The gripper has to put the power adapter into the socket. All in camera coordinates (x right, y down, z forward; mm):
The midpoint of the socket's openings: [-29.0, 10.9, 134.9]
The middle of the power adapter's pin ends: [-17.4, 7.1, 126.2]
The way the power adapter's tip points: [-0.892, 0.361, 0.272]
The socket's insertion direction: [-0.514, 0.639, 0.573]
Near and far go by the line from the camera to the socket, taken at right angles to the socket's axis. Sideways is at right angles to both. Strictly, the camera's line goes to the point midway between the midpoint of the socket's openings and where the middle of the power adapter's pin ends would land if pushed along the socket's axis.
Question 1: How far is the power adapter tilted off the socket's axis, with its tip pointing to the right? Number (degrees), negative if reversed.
-29.9

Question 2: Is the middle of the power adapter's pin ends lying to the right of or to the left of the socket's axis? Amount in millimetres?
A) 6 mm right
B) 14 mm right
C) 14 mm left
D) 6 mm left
A

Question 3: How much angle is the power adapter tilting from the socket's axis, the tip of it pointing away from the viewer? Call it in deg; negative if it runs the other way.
-13.0

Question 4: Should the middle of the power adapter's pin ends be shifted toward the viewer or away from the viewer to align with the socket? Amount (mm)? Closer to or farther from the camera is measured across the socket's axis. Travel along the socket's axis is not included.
2 mm away
